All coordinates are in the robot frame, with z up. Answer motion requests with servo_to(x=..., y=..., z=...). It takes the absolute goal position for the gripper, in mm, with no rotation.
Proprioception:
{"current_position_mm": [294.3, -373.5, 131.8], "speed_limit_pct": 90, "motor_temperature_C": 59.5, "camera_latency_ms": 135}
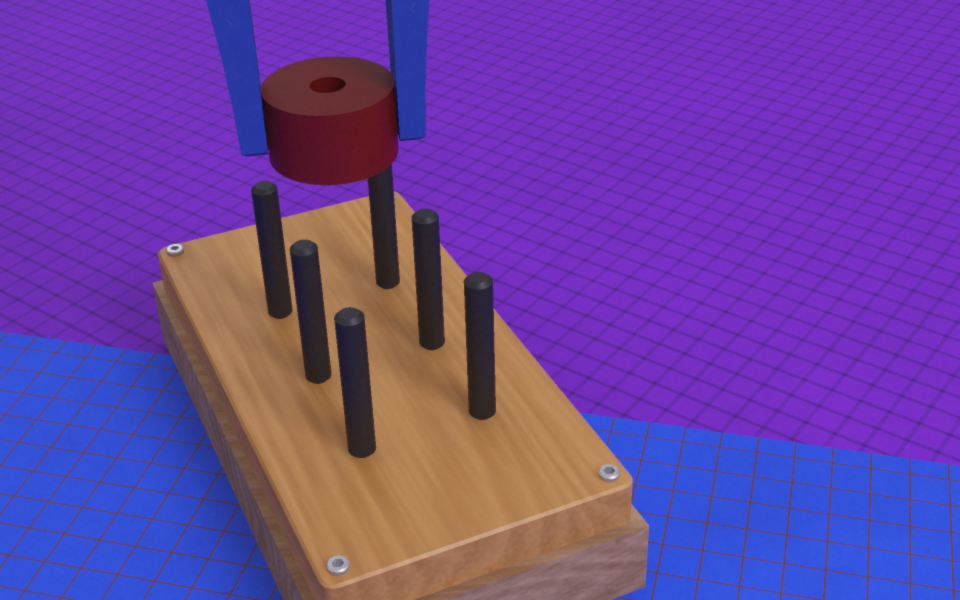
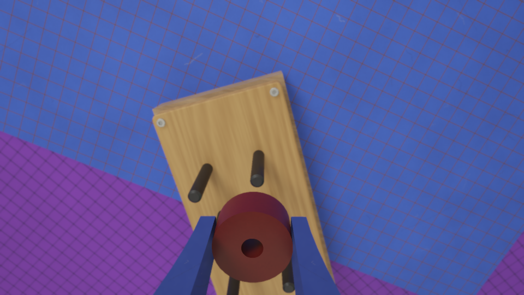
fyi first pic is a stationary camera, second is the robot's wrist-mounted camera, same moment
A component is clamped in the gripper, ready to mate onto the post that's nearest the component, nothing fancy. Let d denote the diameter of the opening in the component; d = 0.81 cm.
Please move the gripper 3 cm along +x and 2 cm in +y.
servo_to(x=324.3, y=-353.5, z=131.8)
